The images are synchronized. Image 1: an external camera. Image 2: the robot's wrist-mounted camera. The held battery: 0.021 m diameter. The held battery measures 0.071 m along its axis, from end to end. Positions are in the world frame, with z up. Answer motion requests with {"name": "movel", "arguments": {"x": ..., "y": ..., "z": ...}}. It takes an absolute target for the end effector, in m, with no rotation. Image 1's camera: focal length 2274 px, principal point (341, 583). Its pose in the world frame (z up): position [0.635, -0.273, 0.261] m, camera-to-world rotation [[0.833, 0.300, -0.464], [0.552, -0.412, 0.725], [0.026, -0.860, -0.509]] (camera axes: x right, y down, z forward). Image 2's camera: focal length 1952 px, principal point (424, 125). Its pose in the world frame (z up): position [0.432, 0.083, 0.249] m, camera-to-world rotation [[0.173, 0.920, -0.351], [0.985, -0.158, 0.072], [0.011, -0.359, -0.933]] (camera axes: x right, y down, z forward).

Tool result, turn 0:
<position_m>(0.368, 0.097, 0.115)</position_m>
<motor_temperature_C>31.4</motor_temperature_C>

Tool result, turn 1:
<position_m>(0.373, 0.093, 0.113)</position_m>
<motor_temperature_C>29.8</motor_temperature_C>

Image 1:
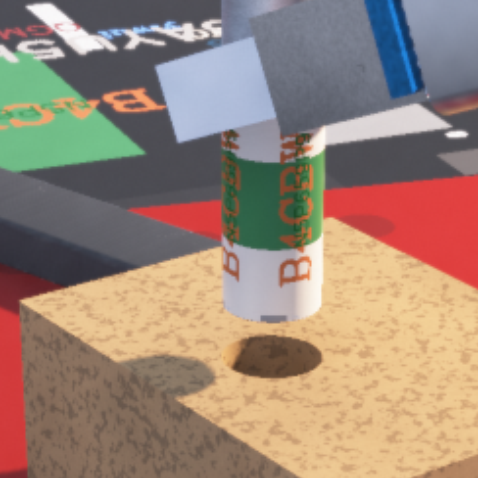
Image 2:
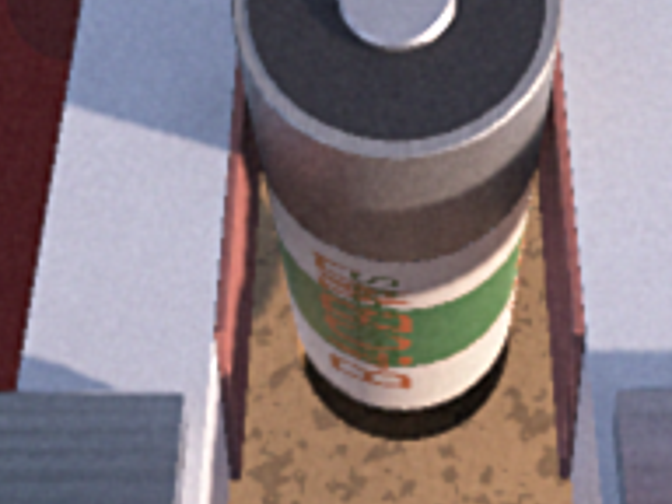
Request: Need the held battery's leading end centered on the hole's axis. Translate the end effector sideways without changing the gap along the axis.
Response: {"name": "movel", "arguments": {"x": 0.373, "y": 0.093, "z": 0.113}}
